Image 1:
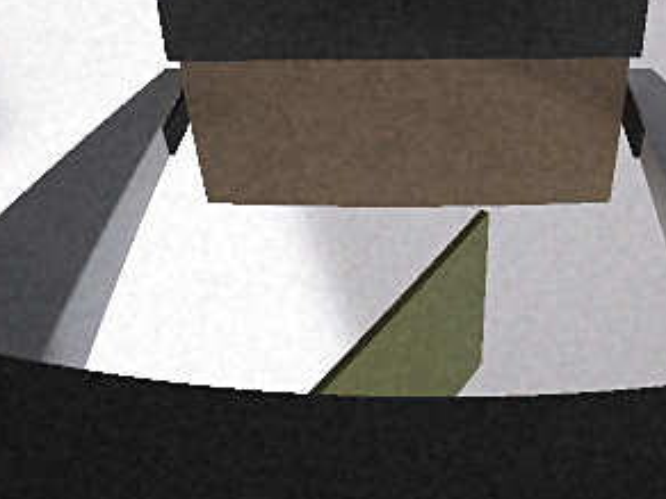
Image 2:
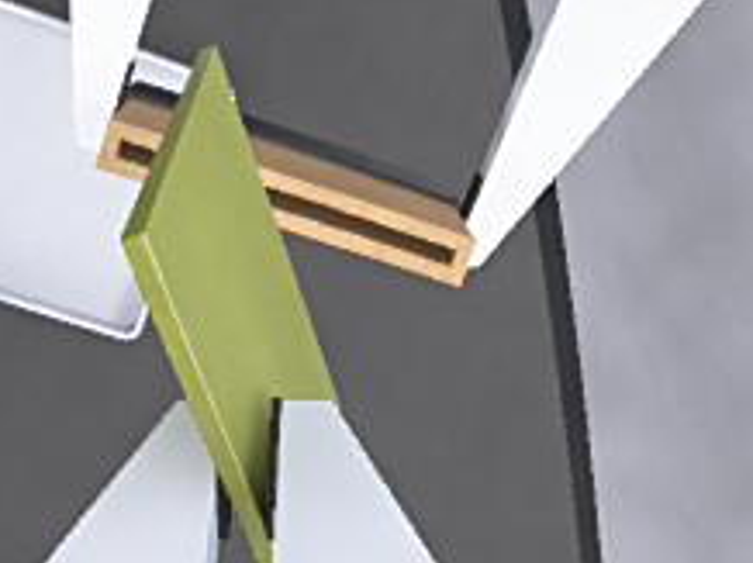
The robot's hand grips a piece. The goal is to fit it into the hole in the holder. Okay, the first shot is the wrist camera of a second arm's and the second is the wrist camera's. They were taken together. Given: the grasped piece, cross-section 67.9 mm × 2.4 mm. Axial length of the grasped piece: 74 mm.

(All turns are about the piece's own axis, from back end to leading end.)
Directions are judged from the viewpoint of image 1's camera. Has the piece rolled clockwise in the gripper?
Yes
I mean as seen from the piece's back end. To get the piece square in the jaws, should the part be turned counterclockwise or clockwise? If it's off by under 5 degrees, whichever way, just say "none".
Clockwise
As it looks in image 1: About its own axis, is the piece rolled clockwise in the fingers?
Yes
